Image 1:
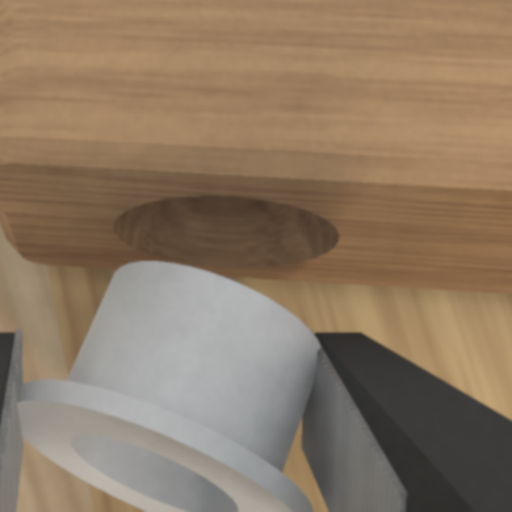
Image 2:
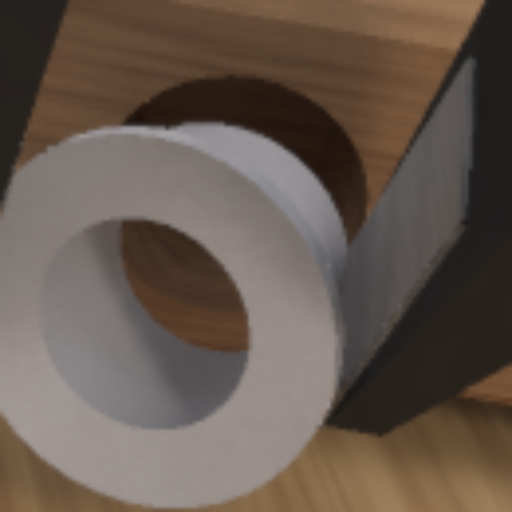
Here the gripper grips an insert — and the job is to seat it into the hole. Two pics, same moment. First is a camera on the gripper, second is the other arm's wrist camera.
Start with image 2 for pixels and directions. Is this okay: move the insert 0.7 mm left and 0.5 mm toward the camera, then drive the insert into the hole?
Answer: Not yet. That move goes the wrong way. Tilt the insert's back end 17° right and 9° away from the camera, pivoting on its leading end. Move the insert 0.7 mm right and 0.5 mm toward the camera. Then guide it straight in.
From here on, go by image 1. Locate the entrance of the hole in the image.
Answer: (225, 234)
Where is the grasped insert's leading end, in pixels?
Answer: (214, 320)
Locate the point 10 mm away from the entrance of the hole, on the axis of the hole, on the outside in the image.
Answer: (220, 333)
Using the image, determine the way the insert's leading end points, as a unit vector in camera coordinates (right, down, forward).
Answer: [0.39, -0.81, 0.43]
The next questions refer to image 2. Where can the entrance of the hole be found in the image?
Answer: (230, 197)
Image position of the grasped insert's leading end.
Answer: (216, 254)
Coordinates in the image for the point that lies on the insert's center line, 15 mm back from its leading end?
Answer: (148, 319)
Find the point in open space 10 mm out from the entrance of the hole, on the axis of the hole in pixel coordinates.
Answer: (224, 258)
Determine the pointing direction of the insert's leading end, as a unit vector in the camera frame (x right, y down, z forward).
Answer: [0.44, -0.30, 0.84]
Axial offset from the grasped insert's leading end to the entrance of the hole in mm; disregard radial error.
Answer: 8.6 mm
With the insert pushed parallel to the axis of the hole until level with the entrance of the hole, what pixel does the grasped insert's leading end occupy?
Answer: (222, 202)
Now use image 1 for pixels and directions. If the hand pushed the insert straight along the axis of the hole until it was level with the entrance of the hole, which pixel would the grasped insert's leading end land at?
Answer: (218, 236)
